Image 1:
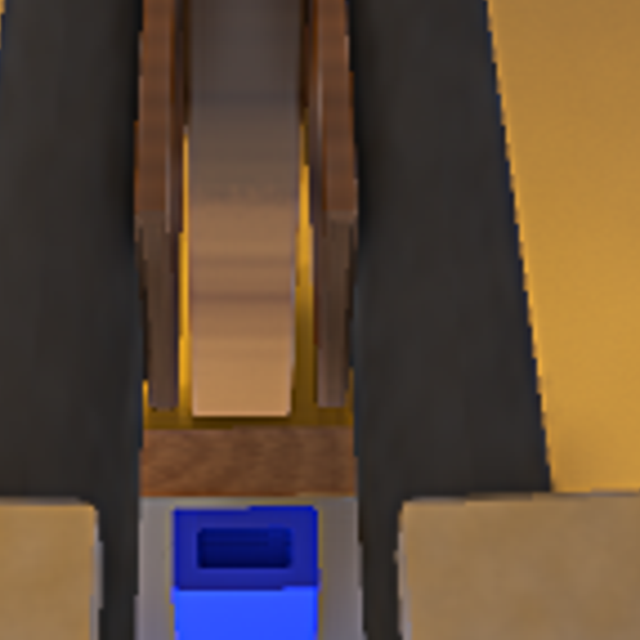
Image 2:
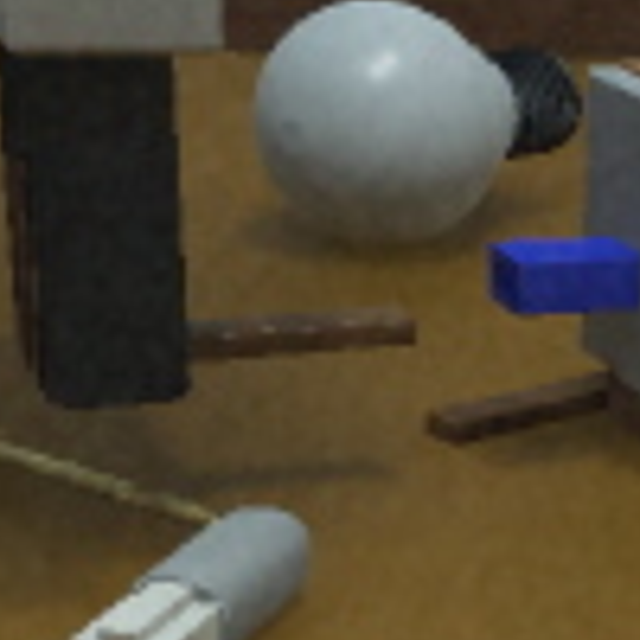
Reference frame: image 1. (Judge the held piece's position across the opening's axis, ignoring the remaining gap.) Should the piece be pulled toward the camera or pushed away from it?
pulled

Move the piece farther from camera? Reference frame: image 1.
No

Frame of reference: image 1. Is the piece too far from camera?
Yes
